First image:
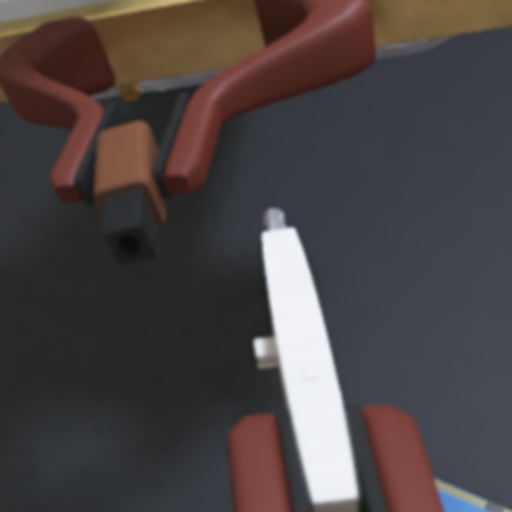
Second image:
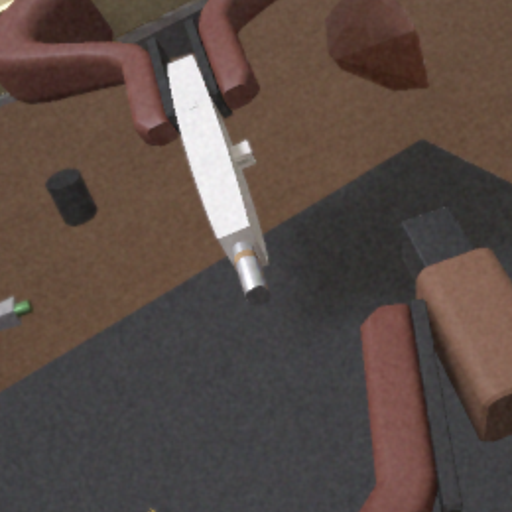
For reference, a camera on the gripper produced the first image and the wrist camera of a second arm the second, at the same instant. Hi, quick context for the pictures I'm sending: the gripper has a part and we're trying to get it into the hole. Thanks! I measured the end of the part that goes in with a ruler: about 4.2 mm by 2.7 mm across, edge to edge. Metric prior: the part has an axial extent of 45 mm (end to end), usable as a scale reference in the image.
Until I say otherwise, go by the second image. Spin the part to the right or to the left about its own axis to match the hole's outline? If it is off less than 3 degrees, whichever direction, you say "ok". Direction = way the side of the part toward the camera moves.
right
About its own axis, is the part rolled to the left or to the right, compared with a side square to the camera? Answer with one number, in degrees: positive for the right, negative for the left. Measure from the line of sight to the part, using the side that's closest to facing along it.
-7
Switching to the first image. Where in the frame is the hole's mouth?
[129, 246]
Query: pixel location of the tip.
[273, 219]
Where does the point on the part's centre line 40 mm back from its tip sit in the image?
[327, 476]
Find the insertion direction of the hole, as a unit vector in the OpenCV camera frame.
[-0.04, -0.71, 0.70]
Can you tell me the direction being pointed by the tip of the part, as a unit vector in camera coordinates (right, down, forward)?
[-0.04, -0.71, 0.70]
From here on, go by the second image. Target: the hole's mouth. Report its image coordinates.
[424, 231]
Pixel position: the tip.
[258, 296]
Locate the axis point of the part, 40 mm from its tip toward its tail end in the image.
[195, 96]
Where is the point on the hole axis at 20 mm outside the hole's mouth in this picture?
[365, 128]
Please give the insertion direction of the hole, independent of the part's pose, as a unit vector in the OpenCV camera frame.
[0.32, 0.66, -0.67]
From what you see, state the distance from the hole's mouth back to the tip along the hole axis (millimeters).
0 mm
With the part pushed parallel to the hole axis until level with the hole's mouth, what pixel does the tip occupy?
[258, 297]
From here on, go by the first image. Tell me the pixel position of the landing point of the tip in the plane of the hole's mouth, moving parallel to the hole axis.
[273, 218]
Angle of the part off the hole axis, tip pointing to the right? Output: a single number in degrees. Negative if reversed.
0
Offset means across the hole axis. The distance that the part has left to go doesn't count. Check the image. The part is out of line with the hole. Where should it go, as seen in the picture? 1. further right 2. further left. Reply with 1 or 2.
2
